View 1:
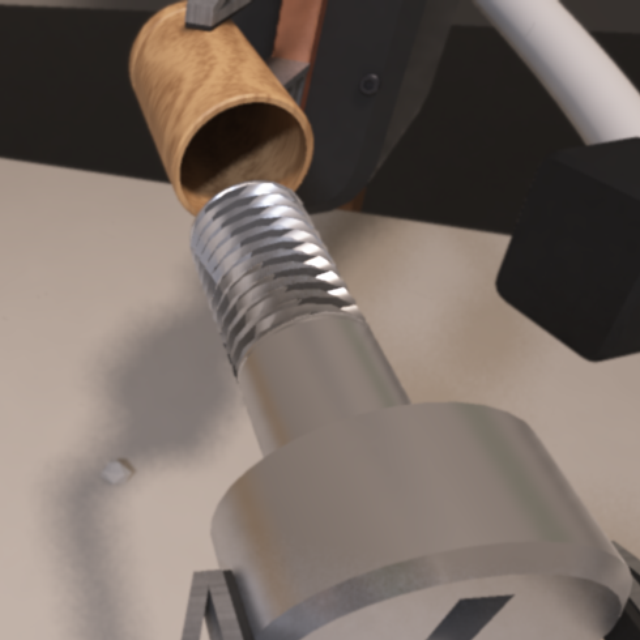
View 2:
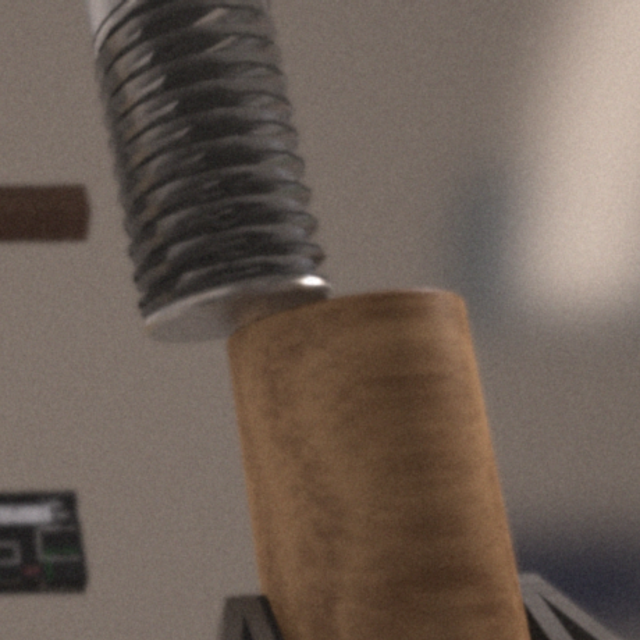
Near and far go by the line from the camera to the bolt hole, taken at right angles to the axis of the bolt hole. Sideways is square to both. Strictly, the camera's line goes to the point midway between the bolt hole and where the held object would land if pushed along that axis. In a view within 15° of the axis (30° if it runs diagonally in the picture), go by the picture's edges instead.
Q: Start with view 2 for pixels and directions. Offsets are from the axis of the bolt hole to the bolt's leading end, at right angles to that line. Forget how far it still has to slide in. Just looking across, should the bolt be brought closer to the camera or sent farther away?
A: farther away
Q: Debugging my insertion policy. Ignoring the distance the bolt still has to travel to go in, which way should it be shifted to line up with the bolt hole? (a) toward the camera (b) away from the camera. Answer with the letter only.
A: b
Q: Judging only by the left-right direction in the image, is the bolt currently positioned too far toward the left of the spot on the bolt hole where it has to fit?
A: Yes
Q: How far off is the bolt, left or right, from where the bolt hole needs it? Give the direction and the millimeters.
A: 9.9 mm left
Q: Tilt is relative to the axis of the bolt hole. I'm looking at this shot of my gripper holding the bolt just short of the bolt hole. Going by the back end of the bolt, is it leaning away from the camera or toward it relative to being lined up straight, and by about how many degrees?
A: Toward the camera, 2°
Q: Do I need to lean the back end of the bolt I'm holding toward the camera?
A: No.
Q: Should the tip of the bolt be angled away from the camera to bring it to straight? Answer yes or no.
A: no
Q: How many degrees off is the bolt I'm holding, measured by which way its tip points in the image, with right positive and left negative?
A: 3°
